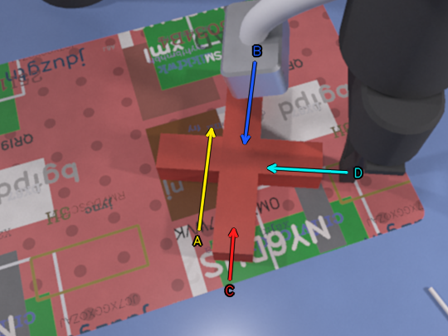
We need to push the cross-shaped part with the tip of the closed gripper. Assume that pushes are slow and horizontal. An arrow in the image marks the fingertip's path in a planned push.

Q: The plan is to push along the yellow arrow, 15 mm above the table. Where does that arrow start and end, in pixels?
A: From [199, 229] to [211, 129]

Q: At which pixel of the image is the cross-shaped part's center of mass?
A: [240, 161]

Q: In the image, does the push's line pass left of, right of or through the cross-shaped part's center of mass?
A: Left of it

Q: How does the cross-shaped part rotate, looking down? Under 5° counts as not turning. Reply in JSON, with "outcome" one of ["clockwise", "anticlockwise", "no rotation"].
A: {"outcome": "clockwise"}
